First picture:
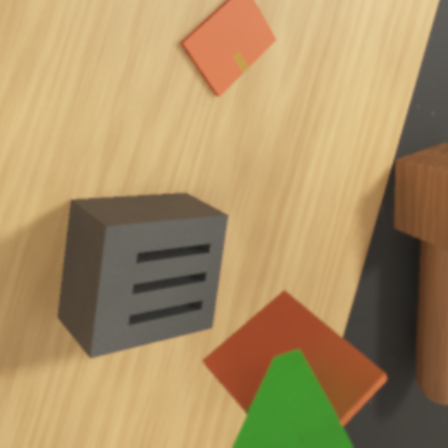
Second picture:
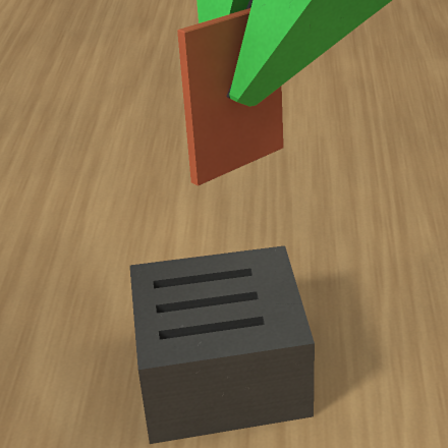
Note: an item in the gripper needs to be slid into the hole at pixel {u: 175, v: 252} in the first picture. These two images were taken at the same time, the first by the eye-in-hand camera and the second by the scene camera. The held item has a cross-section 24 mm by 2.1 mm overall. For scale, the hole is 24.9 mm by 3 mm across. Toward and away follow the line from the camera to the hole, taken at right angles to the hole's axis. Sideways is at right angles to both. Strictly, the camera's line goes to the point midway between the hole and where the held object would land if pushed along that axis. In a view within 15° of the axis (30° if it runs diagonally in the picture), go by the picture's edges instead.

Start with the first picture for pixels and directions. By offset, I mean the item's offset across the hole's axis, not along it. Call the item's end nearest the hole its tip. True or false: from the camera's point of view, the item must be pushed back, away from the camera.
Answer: True
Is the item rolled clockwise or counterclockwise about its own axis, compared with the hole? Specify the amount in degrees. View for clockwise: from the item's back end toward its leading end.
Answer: 34.2° counterclockwise
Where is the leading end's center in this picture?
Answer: (245, 325)
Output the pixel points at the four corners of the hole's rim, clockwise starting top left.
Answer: (137, 253), (210, 243), (209, 252), (136, 263)
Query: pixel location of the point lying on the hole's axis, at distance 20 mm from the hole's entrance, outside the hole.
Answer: (212, 279)
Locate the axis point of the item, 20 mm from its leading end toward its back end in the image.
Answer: (302, 381)
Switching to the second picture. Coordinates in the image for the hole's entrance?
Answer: (212, 327)
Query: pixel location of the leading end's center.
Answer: (239, 165)
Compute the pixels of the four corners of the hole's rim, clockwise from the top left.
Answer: (158, 331), (262, 316), (264, 324), (159, 339)
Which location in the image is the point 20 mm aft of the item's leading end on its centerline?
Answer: (233, 75)
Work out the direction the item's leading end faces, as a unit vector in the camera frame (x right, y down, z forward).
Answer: [-0.01, 0.87, 0.50]
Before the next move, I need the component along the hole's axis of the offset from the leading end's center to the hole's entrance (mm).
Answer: 45.7
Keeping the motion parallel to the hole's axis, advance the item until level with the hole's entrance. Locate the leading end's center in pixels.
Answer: (246, 324)
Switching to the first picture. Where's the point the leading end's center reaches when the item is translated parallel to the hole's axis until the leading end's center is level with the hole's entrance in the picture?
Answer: (150, 254)
